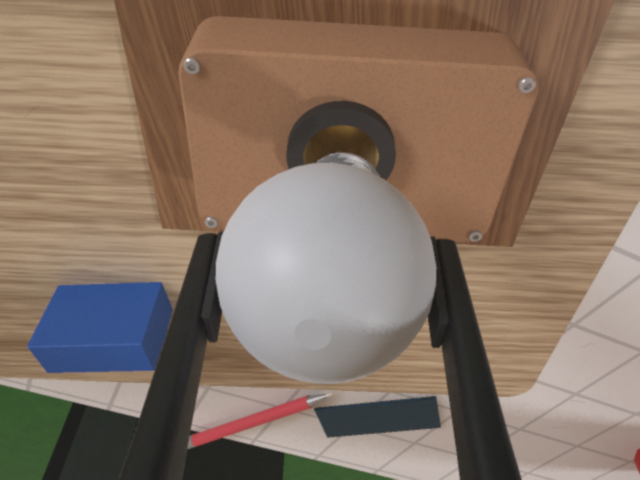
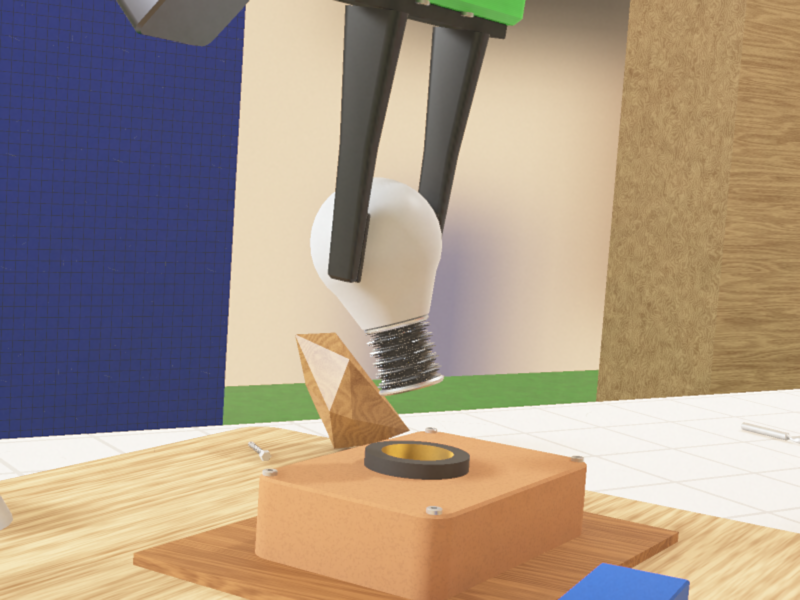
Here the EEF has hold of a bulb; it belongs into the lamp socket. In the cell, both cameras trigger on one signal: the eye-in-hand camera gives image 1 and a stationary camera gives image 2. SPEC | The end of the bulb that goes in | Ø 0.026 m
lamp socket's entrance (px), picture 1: [340, 158]
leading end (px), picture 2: [412, 387]
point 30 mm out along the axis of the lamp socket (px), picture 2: [423, 373]
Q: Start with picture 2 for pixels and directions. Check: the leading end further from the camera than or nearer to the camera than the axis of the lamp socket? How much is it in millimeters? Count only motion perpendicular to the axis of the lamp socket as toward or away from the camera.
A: further, 2.5 mm
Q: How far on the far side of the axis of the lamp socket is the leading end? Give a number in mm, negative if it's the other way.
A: 2.5
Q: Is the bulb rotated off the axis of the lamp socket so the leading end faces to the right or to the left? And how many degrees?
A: right, 18°
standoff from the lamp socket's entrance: 24.0 mm
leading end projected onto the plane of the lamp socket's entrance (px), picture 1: [342, 148]
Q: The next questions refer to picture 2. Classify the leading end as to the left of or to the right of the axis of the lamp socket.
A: left
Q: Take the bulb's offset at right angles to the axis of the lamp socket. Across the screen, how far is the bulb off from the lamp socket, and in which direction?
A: 3.6 mm to the left
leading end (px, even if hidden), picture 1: [343, 189]
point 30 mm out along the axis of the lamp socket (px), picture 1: [341, 211]
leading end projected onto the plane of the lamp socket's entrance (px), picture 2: [407, 449]
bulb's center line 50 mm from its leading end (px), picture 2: [380, 259]
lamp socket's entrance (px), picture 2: [417, 451]
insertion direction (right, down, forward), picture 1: [0.02, -0.68, 0.73]
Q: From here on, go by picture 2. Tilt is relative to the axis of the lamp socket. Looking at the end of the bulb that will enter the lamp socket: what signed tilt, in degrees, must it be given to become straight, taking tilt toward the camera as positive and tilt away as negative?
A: -4°
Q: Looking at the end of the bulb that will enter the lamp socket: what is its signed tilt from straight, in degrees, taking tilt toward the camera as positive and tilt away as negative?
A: 4°
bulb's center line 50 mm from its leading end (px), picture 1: [328, 259]
